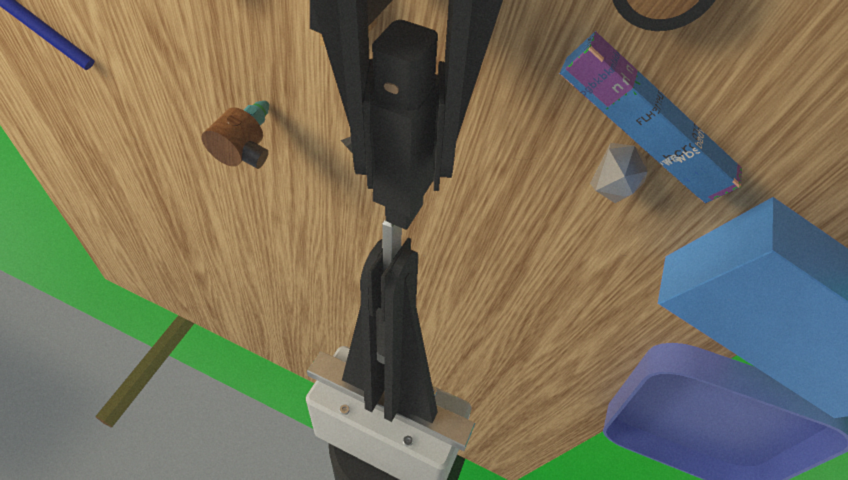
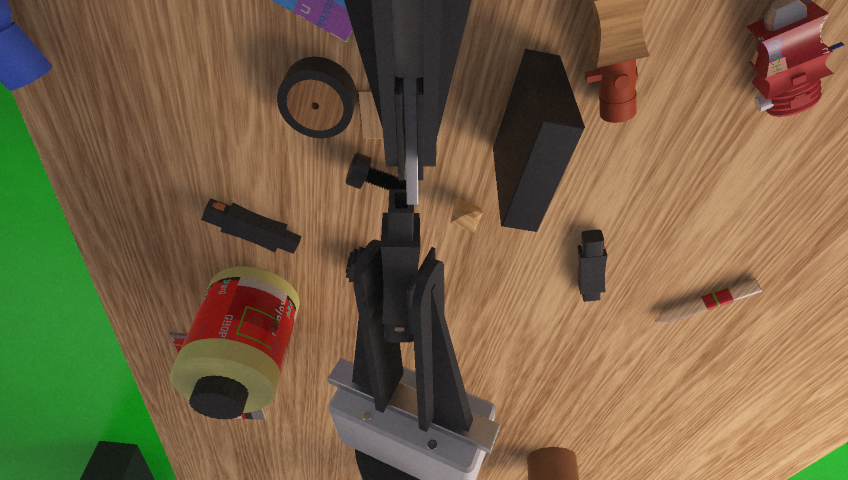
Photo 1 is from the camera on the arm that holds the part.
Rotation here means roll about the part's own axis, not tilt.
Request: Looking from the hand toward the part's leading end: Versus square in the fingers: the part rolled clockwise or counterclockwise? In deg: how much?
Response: Clockwise, 26°

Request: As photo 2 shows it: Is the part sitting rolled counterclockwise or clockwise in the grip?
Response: Counterclockwise

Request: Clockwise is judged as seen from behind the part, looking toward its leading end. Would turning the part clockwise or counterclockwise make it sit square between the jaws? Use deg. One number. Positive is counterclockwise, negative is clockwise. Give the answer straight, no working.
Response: 26
